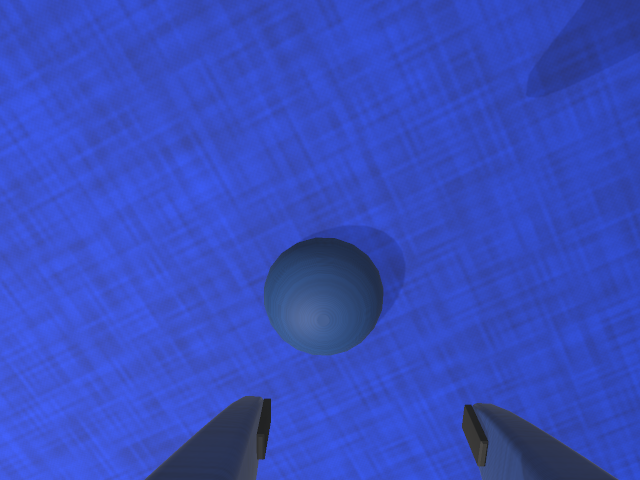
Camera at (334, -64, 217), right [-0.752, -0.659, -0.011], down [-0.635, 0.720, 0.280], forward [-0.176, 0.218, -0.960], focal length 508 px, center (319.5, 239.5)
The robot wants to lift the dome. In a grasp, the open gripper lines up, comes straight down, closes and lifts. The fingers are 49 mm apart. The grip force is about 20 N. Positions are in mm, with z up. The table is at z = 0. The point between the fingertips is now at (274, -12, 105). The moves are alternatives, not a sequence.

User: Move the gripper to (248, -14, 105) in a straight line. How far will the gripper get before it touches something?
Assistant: All the way

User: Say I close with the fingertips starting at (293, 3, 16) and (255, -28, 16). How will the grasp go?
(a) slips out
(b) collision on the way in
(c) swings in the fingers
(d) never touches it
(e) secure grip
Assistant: b

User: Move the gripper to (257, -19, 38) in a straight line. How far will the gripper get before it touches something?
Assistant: All the way

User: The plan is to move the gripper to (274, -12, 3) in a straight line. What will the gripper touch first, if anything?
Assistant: The dome

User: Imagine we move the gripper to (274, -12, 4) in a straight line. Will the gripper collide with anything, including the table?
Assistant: Yes.

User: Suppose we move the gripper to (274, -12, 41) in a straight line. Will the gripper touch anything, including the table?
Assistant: No.
